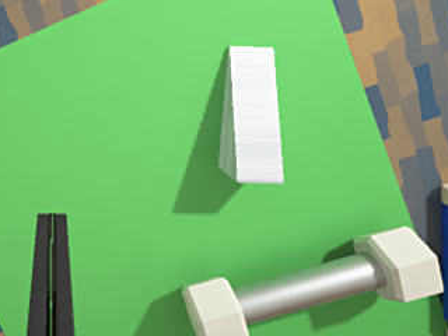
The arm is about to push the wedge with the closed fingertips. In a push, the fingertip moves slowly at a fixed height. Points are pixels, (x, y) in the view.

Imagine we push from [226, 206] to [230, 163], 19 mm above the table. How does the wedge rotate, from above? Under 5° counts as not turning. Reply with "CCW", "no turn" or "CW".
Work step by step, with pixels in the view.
In the view, it goes mostly up.
The center of mass is at [249, 128]. Projected to the push's height, it's at [254, 130].
The push's line passes left of the center of mass.
Pushing up, left of the center of mass, turns it clockwise.
Answer: CW
